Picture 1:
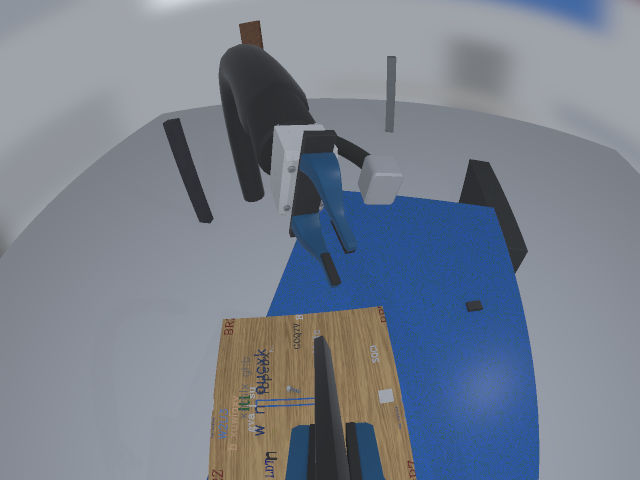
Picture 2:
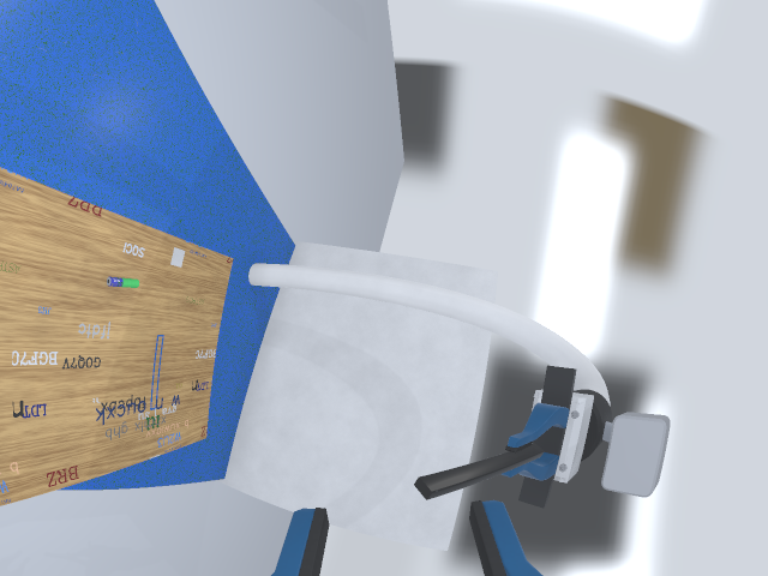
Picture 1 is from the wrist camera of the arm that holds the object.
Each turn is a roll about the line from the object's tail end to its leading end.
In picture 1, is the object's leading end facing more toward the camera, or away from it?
away

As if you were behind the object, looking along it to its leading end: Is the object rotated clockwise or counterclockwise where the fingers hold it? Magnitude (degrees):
23.0° counterclockwise

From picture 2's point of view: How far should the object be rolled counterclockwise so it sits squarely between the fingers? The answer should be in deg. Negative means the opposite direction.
+23.0
